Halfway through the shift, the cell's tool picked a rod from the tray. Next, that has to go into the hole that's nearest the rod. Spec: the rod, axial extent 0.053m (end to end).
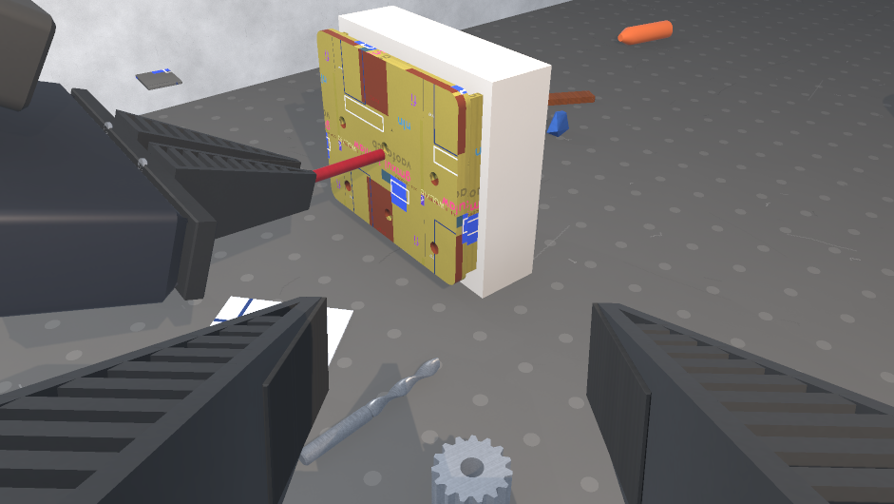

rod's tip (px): x=381, y=154
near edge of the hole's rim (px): x=388, y=147

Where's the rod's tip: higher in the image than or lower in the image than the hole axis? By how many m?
0.0019 m lower

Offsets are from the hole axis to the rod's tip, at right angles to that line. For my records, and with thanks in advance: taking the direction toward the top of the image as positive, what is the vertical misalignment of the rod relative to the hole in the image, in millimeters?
-1.9 mm
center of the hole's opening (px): x=385, y=148
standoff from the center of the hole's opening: 0.0011 m
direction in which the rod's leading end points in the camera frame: [0.77, -0.34, 0.54]

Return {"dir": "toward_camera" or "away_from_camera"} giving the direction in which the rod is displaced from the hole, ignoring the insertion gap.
{"dir": "away_from_camera"}
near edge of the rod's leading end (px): x=384, y=153
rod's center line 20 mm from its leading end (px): x=341, y=167
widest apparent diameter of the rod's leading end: 12 px
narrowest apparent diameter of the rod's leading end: 6 px
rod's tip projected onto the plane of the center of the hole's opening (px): x=384, y=153
